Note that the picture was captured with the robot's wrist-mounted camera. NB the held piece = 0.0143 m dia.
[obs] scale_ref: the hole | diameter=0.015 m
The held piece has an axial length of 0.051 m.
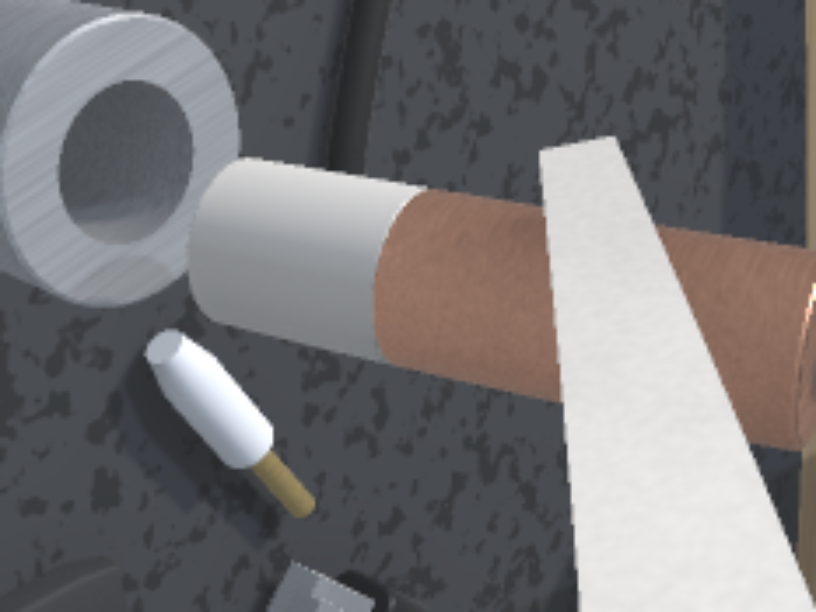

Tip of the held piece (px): [235, 240]
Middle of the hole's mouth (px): [128, 163]
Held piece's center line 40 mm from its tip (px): [689, 330]
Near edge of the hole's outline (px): [63, 141]
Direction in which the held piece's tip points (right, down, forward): [-0.86, -0.11, 0.50]
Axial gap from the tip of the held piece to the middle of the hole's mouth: 11.8 mm
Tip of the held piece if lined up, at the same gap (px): [212, 188]
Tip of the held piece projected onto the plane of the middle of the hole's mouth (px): [150, 211]

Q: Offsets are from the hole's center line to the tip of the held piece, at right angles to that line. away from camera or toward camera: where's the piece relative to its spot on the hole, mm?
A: away from camera, 4.2 mm

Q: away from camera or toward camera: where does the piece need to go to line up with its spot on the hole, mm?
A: toward camera, 4.2 mm

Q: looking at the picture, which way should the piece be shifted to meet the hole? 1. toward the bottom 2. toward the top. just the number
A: 2

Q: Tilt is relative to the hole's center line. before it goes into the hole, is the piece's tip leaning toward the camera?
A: yes

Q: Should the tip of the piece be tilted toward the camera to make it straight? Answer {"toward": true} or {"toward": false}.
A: {"toward": false}

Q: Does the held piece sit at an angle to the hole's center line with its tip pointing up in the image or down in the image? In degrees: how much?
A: Down, 5.1 degrees

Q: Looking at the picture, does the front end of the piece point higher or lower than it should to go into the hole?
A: lower
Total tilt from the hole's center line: 13.9 degrees
